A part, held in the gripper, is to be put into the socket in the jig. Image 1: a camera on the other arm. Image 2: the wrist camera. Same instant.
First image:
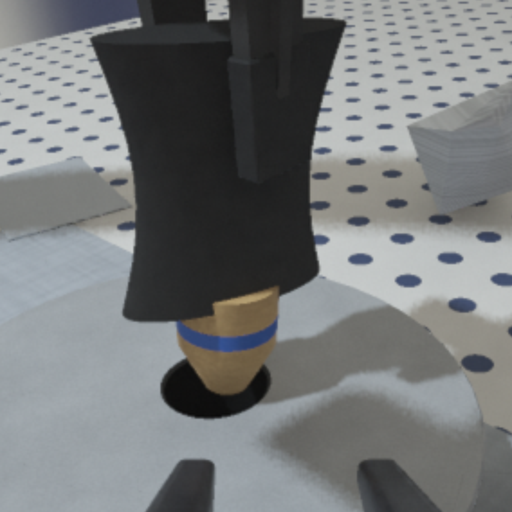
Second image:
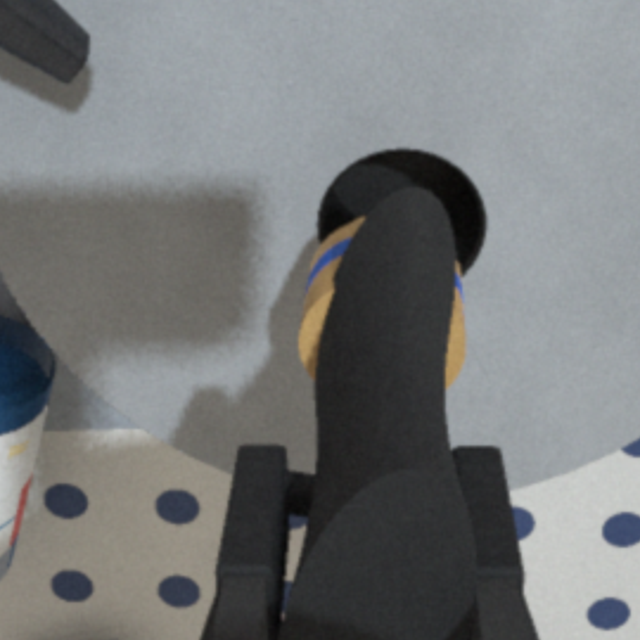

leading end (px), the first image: (226, 381)
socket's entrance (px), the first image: (215, 382)
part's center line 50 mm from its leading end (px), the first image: (227, 205)
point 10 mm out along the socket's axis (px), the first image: (211, 353)
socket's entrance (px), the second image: (401, 226)
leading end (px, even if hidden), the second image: (386, 237)
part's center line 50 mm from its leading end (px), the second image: (378, 429)
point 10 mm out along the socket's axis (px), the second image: (403, 252)
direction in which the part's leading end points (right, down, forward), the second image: [0.06, -0.45, 0.89]
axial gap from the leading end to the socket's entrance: 0.0008 m
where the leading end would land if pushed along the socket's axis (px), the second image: (386, 235)
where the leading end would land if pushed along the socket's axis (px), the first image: (226, 383)

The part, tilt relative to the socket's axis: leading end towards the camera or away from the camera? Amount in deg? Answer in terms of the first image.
towards, 1°

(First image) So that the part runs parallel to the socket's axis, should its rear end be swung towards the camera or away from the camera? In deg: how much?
towards, 1°

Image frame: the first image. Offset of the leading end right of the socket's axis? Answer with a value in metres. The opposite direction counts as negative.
0.0032

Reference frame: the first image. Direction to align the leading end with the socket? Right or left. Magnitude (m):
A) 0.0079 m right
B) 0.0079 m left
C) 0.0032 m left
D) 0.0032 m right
C

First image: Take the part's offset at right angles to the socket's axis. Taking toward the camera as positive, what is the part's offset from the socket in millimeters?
1.1 mm

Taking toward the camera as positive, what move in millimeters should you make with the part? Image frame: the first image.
-1.1 mm

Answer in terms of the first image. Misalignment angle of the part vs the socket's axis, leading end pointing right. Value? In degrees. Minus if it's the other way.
-6

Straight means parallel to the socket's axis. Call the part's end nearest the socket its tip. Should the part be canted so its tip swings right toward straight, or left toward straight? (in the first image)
Right

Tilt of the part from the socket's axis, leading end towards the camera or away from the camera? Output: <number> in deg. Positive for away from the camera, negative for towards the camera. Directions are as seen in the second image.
-5

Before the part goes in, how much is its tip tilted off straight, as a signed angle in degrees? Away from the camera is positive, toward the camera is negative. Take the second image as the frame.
-5°
